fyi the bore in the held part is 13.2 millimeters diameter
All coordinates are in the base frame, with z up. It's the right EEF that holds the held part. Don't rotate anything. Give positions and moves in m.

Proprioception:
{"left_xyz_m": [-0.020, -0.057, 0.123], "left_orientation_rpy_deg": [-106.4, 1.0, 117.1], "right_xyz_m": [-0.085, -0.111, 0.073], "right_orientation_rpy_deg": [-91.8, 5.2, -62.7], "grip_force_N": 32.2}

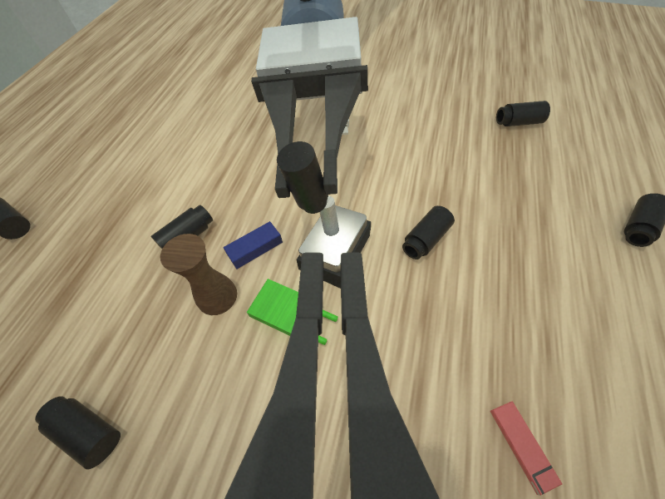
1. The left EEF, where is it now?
[-0.020, -0.057, 0.123]
